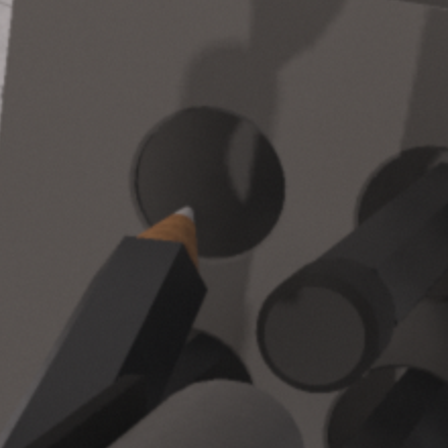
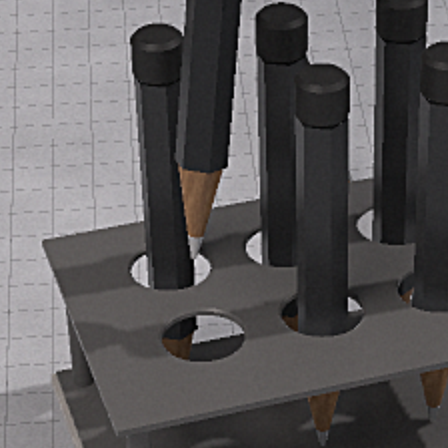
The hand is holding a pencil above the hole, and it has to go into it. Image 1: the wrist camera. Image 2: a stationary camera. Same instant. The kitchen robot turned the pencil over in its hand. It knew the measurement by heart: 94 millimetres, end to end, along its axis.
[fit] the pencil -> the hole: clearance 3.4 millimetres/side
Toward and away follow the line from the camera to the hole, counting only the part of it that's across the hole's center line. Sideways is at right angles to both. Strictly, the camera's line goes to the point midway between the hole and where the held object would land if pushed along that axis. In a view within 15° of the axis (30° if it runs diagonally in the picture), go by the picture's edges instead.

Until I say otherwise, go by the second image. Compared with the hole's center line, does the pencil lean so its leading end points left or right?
Left

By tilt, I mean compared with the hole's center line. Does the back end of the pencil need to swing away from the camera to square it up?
No

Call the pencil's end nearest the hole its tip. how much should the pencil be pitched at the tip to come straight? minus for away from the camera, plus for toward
-11°

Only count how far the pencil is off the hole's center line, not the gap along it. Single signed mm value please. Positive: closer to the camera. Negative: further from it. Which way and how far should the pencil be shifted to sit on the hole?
2.8
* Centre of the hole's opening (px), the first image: (208, 185)
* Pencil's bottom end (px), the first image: (187, 211)
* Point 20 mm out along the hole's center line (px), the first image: (153, 214)
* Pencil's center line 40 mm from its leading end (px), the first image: (109, 365)
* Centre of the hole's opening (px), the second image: (203, 334)
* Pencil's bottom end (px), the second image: (194, 257)
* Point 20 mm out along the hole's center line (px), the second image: (199, 255)
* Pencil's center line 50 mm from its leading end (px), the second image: (212, 20)
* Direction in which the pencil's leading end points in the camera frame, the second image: [-0.08, 0.88, 0.47]
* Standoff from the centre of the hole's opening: 17.7 mm
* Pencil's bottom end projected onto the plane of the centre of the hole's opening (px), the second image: (197, 326)
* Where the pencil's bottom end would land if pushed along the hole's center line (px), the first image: (234, 186)
